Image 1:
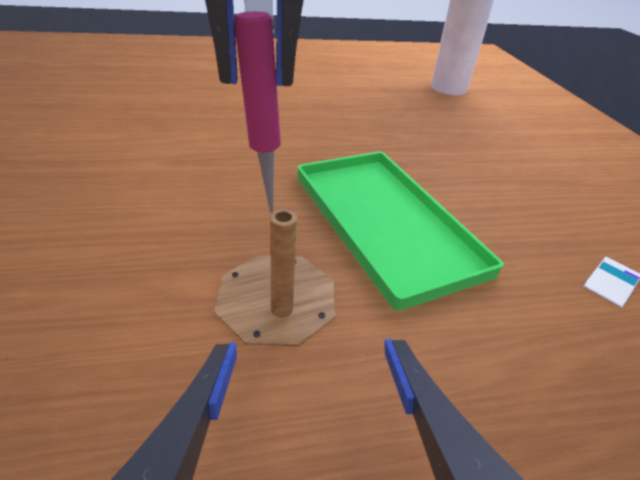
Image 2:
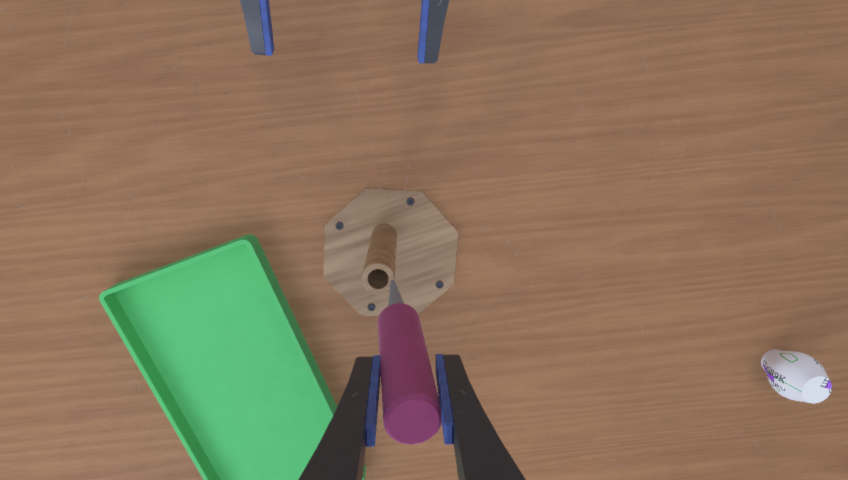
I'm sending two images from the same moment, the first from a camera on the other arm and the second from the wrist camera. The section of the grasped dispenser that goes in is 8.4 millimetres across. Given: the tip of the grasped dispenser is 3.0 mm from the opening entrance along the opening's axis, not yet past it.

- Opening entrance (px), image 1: (283, 216)
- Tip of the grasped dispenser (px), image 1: (271, 211)
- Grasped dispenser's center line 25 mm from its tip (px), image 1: (267, 168)
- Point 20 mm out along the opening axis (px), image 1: (284, 184)
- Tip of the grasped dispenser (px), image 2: (392, 281)
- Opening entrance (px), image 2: (378, 279)
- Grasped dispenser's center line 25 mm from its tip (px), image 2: (396, 307)
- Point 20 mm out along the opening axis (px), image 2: (375, 296)
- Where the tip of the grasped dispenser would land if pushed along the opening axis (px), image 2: (392, 279)
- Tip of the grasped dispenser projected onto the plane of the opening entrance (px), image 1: (271, 216)

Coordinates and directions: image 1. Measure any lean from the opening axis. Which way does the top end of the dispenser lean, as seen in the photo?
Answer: Left

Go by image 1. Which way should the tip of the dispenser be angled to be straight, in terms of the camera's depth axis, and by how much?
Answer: Away from the camera, 2°

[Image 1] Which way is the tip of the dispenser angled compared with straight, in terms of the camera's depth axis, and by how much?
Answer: Toward the camera, 2°

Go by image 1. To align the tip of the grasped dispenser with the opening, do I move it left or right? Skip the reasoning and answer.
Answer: Right

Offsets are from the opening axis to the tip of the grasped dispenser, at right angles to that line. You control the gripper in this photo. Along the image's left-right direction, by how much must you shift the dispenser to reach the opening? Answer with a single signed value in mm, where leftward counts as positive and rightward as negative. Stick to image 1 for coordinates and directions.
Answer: -6 mm
